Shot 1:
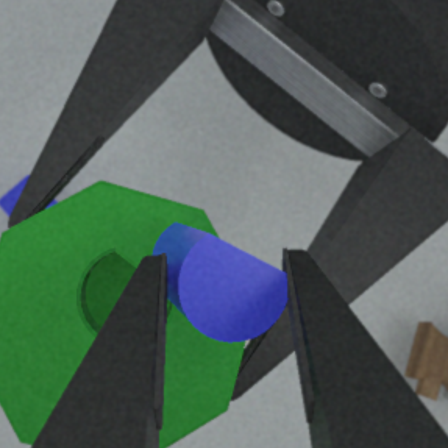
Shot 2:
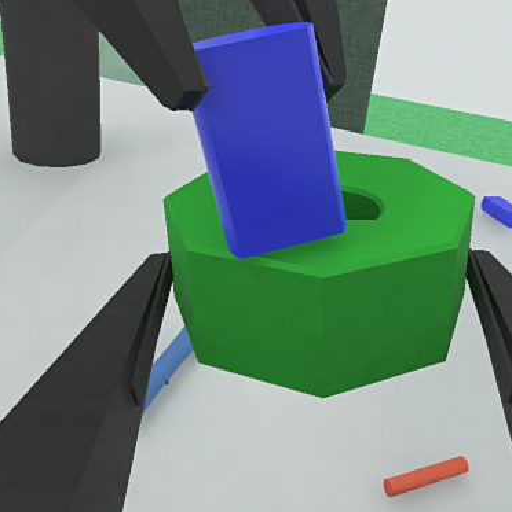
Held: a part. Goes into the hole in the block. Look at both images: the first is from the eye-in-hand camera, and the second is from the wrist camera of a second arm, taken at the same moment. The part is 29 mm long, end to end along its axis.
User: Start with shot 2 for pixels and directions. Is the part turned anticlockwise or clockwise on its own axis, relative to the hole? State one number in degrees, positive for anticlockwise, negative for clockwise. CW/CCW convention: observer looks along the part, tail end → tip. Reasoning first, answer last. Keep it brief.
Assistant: Across its tip, its midline runs from [228, 246] to [344, 217]
Matched to the hole, that would run from [228, 241] to [346, 221]
So it's rolled about 12° anticlockwise
Answer: 12
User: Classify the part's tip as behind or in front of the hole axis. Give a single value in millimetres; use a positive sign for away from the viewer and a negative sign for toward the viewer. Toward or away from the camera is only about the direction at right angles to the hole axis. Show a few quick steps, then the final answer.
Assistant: Tip at [286, 231], hole at [327, 205]
Gap along the axis ≈ 1.7 mm
Pushed straight in, it lands at [287, 241]
Its miss has a component of 35.8 px toward the viewer
Scale that way ≈ 2.56 px/mm
Offset = 35.8 / 2.56 = 14.0 mm
Answer: -14.0
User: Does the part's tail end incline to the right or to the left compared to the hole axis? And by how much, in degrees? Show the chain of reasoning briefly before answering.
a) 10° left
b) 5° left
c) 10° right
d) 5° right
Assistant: Tip at [286, 231]
20 mm back along its center line: [259, 103]
If it were straight, that would be at [283, 101]
The difference has a component of 24.4 px to the left
At about 7.21 px/mm, that's 24.4 / 7.21 = 3.4 mm
Its tail end leans asin(3.4 / 20) = 10° that way, so its tip points to the right
Answer: a
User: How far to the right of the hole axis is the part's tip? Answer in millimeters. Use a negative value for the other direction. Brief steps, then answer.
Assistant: Tip at [286, 231], hole at [327, 205]
Gap along the axis ≈ 1.7 mm
Pushed straight in, it lands at [287, 241]
Its miss has a component of 40.2 px to the left
Scale that way ≈ 6.07 px/mm
Offset = 40.2 / 6.07 = 6.6 mm
Answer: -6.6
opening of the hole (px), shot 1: [127, 296]
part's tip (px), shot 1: [196, 261]
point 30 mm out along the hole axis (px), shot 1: [122, 309]
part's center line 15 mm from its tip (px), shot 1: [214, 271]
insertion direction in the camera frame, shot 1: [-0.11, 0.11, 0.99]
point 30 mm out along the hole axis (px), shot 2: [327, 29]
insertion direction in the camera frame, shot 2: [0.01, 0.93, 0.37]
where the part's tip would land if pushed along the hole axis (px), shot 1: [195, 261]
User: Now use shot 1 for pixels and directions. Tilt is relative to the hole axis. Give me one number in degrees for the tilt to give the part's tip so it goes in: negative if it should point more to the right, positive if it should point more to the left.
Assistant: -8°
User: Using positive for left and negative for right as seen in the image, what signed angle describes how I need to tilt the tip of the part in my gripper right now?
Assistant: -8°
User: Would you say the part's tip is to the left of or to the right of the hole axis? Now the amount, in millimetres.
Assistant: right, 13.8 mm
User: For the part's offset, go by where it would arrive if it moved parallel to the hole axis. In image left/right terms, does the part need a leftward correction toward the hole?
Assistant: Yes
